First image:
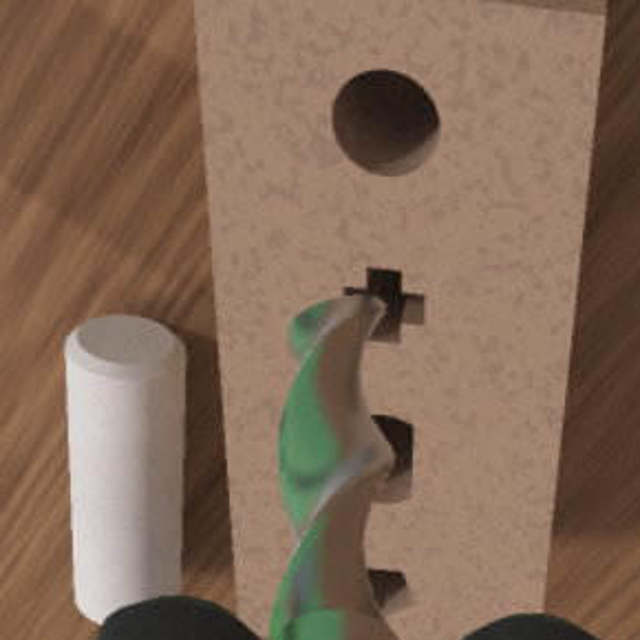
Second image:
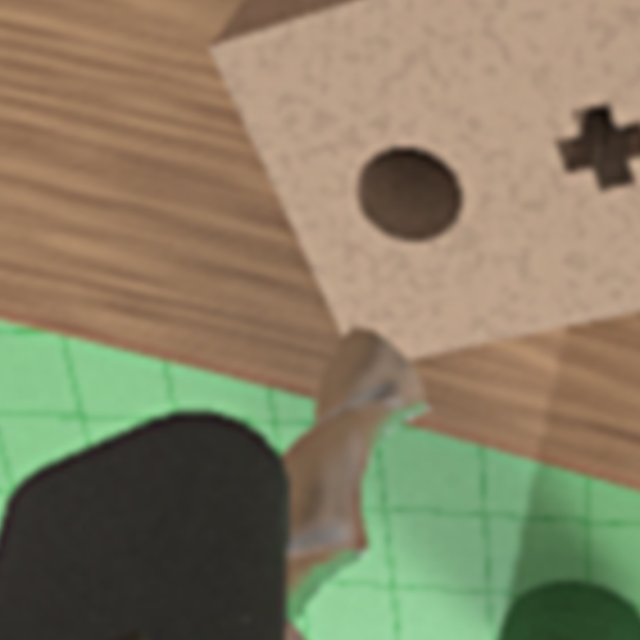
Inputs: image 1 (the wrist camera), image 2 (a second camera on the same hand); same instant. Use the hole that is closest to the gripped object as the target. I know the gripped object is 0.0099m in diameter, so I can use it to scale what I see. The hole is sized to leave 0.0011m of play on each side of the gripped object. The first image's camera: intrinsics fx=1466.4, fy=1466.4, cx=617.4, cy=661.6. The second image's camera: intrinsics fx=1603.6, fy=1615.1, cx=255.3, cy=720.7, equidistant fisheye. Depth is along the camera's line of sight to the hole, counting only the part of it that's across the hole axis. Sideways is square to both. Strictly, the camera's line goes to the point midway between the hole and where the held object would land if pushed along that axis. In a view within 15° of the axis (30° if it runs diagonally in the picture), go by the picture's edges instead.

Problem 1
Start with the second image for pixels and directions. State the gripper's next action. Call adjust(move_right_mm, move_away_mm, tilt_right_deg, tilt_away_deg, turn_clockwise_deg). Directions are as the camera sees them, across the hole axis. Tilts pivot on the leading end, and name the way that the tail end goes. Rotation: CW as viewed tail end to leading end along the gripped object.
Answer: adjust(-3.7, 2.5, 3, 8, 0)
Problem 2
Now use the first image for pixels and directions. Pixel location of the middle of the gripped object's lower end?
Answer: (336, 319)
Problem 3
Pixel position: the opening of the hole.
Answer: (386, 124)
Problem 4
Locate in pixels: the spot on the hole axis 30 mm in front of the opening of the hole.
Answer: (349, 245)
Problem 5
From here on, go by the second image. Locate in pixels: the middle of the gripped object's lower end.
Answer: (385, 368)
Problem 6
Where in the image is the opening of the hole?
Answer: (409, 194)
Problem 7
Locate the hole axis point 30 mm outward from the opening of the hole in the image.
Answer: (354, 337)
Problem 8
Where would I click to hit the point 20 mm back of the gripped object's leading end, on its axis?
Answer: (335, 471)
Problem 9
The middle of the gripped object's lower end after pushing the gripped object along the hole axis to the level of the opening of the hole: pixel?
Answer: (447, 188)
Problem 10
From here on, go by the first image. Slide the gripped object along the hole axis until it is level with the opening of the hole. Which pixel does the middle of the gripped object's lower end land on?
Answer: (382, 162)
